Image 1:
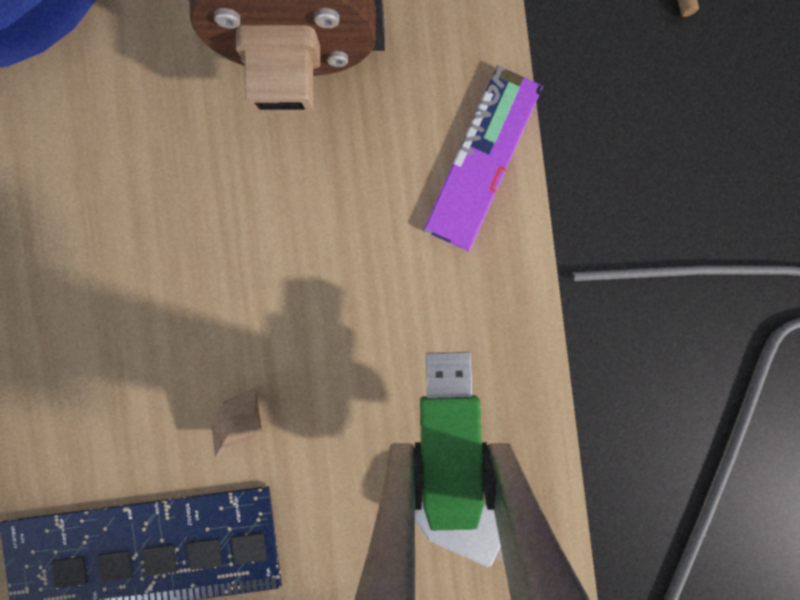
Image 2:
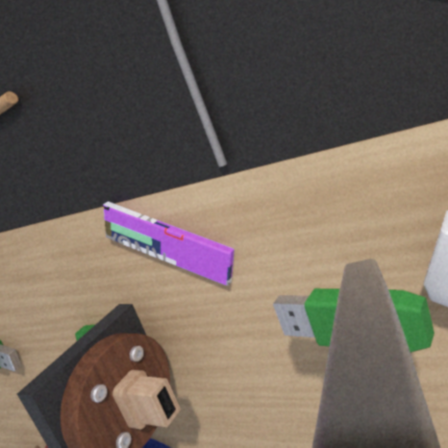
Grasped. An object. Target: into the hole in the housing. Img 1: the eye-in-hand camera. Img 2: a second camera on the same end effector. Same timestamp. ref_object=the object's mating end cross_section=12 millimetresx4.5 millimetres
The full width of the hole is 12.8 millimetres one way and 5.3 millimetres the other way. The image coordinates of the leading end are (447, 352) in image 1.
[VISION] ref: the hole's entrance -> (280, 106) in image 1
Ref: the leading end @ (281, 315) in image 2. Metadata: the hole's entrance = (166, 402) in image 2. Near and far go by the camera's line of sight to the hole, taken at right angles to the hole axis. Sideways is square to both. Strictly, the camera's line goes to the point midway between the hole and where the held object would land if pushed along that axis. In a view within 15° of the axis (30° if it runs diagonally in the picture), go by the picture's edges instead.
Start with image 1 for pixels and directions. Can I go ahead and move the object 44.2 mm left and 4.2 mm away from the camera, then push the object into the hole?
Not yet. Swing the object's back end 3 degrees away from the camera, pivoting on its leading end. Then make that move, and guide it straight in.
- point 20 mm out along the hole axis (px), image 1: (281, 180)
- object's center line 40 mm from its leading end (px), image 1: (452, 503)
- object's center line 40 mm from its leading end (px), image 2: (406, 321)
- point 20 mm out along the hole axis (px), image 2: (207, 407)
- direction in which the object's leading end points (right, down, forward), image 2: [-0.89, 0.10, 0.45]
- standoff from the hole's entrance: 66.6 mm
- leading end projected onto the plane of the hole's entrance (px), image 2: (121, 311)
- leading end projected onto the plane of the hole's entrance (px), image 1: (445, 104)
